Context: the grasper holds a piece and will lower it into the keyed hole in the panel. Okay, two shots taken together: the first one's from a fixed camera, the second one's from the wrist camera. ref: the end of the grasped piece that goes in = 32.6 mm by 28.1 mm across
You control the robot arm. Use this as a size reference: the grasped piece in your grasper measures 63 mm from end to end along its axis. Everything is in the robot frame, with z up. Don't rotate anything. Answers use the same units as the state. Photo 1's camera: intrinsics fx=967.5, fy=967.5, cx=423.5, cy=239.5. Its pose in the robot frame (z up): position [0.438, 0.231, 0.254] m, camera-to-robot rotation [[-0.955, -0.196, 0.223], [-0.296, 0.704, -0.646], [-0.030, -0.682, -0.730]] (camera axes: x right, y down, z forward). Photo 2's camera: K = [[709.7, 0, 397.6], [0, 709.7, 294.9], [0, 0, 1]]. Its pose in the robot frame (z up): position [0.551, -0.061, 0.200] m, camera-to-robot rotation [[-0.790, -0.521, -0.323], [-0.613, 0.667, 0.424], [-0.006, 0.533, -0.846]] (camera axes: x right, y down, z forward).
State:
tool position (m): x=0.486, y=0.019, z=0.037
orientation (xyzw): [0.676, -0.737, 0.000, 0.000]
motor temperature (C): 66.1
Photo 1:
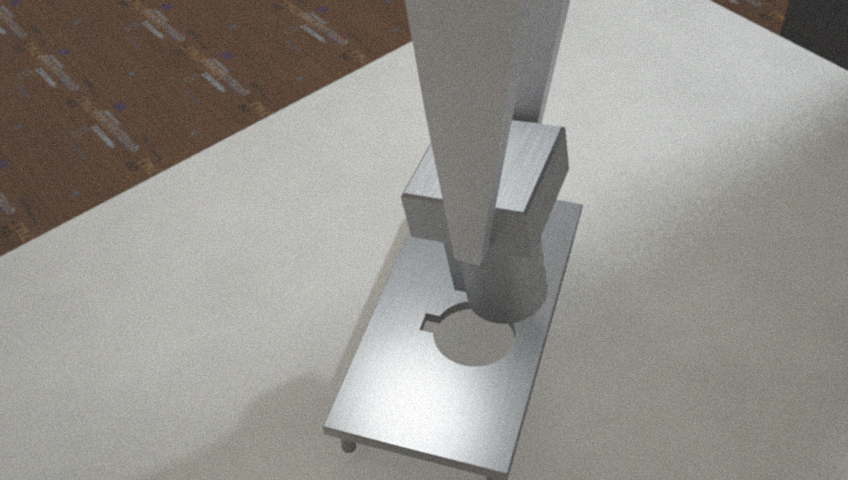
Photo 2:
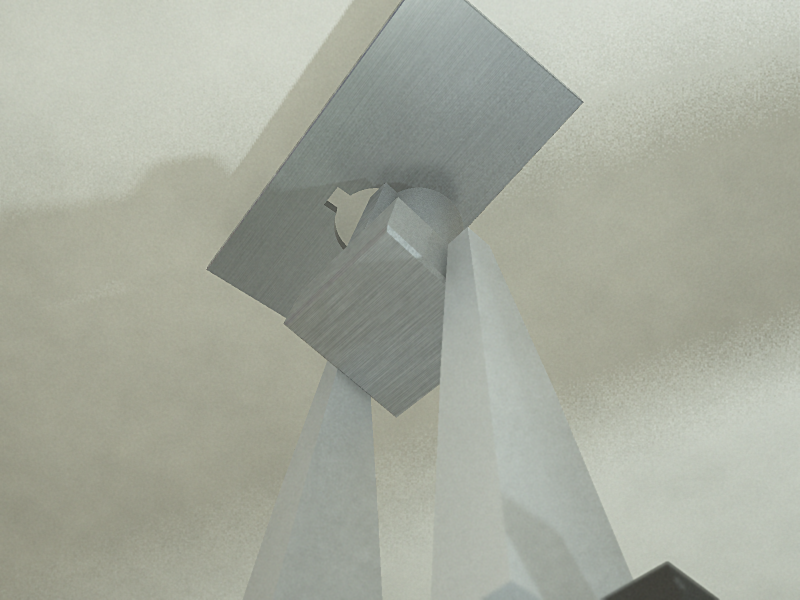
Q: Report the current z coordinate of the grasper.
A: 0.037
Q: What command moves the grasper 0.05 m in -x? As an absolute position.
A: x=0.436, y=0.019, z=0.037
